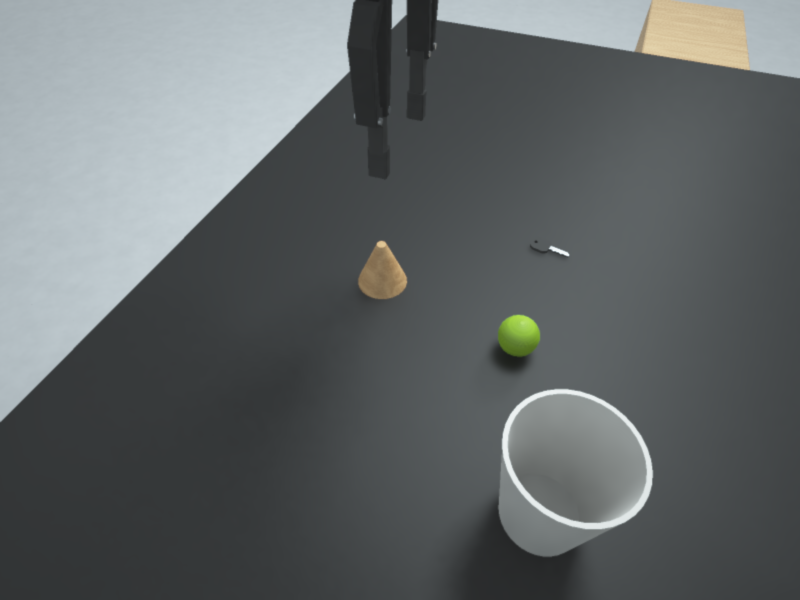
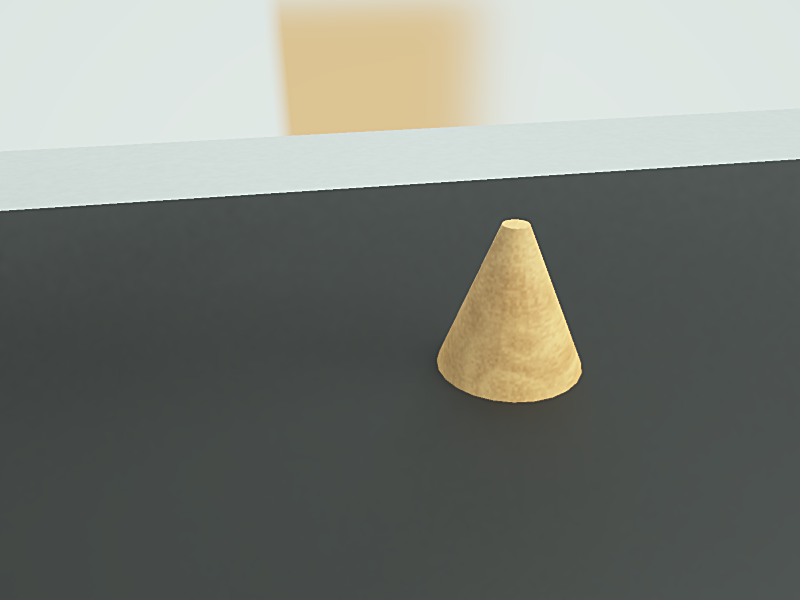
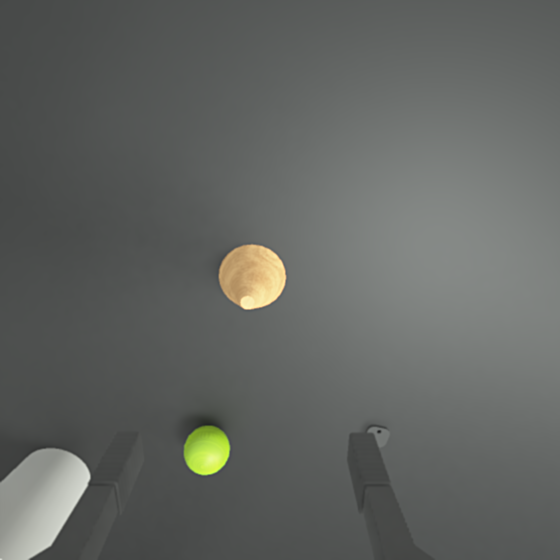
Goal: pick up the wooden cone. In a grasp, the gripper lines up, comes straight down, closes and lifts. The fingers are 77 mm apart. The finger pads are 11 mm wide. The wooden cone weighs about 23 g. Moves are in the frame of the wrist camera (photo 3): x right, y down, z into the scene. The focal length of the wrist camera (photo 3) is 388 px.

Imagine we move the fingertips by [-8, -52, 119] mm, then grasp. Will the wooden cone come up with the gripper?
Yes
